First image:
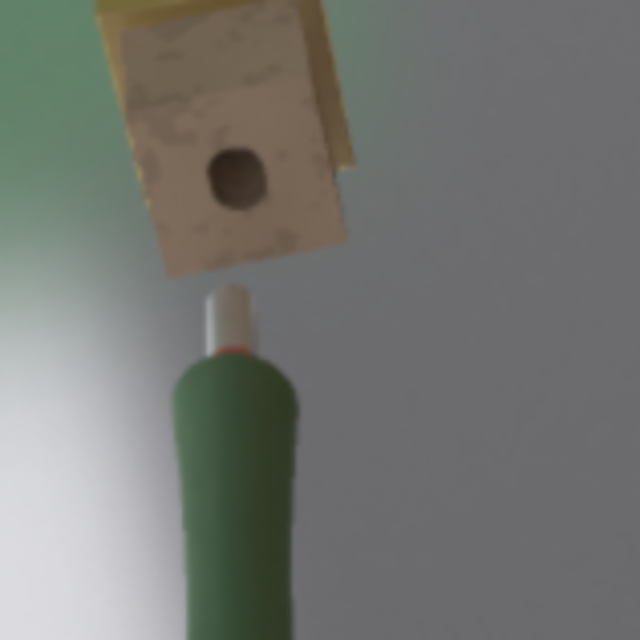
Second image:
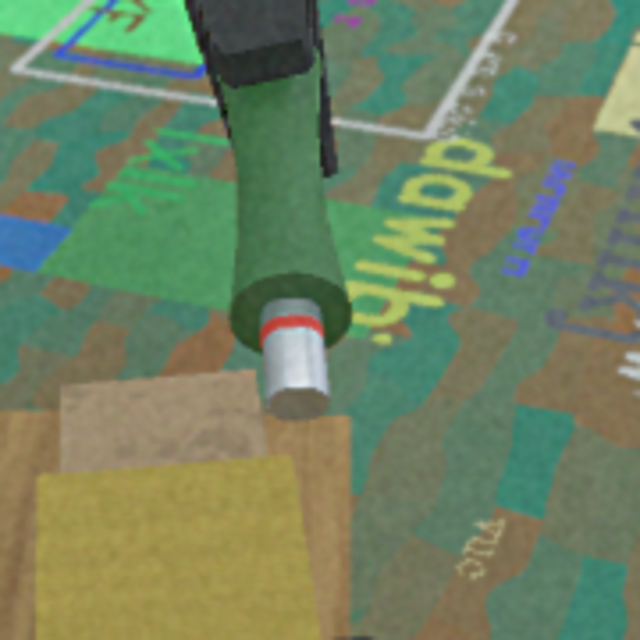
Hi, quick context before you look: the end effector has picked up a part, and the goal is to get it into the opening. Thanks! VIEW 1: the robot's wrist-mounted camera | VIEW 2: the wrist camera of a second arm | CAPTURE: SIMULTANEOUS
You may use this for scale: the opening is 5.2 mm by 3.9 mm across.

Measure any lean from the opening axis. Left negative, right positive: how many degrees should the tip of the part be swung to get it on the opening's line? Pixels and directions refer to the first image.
-3°

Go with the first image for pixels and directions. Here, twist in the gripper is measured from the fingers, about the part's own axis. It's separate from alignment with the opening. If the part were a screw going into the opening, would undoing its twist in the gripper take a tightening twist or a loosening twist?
It would take a tightening twist of 8 degrees.

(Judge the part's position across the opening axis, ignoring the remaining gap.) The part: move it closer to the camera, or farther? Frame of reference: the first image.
Closer

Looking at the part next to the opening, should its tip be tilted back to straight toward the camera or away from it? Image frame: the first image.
Its tip should be tilted back away from the camera.

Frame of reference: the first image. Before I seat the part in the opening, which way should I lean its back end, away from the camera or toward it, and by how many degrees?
Toward the camera, by 3 degrees.

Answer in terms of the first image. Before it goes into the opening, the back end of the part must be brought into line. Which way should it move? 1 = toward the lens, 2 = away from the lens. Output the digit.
1

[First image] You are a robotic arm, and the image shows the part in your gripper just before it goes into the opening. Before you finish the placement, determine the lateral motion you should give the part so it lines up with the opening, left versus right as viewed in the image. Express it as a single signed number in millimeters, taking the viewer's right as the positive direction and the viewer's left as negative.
+1.2 mm
